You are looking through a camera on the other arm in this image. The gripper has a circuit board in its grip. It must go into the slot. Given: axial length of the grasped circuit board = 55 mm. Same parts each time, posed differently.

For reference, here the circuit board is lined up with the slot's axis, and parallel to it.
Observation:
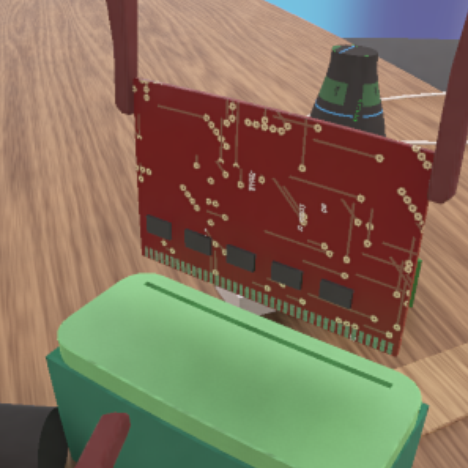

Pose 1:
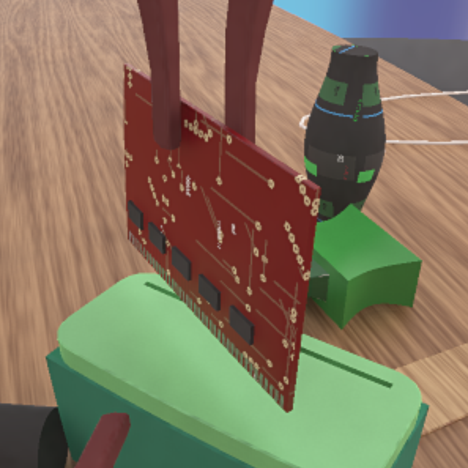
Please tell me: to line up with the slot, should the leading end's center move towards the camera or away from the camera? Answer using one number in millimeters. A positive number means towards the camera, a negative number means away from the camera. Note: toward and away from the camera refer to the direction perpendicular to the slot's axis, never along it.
-7.5

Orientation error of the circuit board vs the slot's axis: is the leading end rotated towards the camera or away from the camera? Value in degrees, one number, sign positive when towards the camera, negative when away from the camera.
-1
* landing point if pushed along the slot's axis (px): (197, 348)

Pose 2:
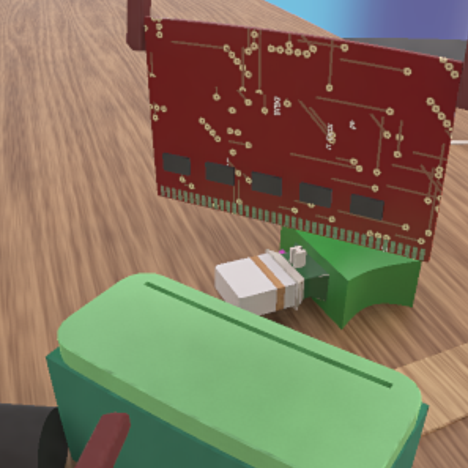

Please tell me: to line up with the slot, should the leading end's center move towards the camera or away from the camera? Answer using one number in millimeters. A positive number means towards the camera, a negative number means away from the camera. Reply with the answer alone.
+14.4

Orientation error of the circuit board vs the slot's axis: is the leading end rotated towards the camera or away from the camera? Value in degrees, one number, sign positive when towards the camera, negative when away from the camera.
-4
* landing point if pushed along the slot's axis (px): (279, 301)

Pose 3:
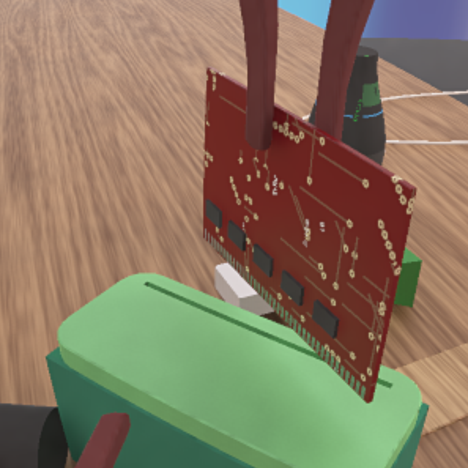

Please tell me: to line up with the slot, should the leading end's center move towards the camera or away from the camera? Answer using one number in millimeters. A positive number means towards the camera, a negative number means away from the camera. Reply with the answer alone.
-2.4

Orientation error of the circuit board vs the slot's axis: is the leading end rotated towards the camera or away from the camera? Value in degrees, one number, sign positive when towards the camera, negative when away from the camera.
0
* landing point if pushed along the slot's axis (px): (272, 337)

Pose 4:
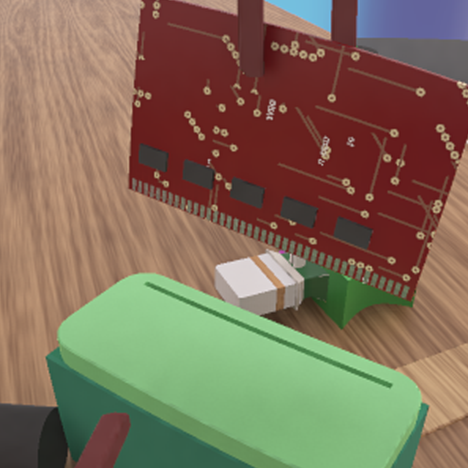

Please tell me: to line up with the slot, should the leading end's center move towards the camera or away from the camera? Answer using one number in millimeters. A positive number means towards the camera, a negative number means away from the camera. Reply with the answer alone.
0.0

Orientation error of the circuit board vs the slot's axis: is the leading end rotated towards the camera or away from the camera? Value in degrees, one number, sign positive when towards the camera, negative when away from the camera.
-3
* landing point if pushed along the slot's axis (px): (256, 331)
